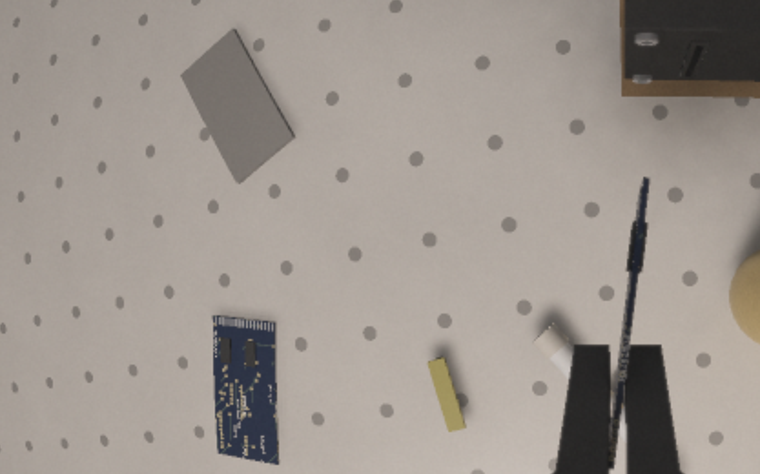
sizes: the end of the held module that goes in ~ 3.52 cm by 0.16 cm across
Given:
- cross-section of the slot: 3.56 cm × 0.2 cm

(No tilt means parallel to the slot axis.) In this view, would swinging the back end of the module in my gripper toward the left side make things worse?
Yes
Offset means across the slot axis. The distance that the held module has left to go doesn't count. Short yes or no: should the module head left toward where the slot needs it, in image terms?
No
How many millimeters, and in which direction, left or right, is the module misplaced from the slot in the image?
13.4 mm, left
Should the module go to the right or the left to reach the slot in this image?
The right
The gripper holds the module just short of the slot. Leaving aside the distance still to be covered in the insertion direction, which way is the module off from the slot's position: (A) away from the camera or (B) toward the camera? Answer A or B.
B
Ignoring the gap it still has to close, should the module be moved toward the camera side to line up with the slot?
No
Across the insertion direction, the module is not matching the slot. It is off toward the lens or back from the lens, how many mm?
Toward the lens, 8.4 mm.
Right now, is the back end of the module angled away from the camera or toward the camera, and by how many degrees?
Toward the camera, 5 degrees
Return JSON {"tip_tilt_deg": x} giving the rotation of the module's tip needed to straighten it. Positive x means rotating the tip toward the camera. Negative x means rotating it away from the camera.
{"tip_tilt_deg": 5}
